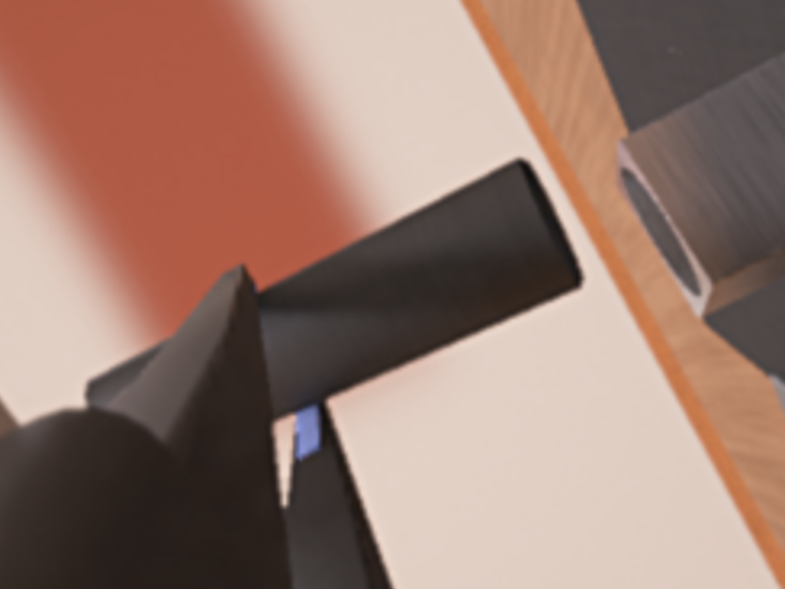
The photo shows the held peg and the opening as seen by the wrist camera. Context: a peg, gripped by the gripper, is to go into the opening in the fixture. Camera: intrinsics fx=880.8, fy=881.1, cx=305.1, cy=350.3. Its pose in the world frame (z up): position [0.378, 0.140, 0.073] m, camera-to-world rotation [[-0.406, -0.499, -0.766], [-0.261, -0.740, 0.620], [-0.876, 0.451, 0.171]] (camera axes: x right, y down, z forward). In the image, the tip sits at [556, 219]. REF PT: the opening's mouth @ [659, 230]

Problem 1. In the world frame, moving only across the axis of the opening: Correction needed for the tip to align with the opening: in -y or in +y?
-y

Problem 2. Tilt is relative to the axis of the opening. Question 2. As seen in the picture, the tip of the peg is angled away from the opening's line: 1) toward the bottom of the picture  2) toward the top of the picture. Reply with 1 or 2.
1

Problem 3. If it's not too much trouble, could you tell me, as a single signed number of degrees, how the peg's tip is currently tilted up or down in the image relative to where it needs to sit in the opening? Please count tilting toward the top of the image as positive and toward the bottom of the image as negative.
-2°

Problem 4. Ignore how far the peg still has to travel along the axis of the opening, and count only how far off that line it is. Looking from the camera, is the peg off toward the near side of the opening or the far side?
Far side

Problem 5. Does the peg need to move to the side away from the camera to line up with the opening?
No

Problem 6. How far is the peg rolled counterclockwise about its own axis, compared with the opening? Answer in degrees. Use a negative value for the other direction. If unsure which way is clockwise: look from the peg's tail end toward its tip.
-22

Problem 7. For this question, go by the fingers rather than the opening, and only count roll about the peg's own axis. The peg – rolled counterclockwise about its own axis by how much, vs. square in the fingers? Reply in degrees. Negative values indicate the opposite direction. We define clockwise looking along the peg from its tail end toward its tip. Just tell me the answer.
+19

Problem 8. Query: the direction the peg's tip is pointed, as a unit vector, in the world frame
[0.17, -0.18, -0.97]

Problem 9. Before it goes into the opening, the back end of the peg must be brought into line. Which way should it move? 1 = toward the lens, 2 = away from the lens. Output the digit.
1

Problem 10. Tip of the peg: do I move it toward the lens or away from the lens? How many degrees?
Away from the lens, 14°

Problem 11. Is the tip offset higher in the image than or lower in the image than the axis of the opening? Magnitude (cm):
Higher, 0.91 cm

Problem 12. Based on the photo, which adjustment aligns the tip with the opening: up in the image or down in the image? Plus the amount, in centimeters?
Down, 0.91 cm

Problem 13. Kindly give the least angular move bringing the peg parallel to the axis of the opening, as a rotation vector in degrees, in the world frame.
[10, 10, 0]
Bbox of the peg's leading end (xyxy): [528, 160, 585, 279]
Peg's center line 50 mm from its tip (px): [305, 339]
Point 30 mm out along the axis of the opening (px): [486, 317]
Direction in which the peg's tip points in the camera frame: [0.83, -0.39, -0.40]
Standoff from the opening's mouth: 1.26 cm
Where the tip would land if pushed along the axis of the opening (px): [628, 182]
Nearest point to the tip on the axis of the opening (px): [585, 268]
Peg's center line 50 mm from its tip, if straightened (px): [291, 356]
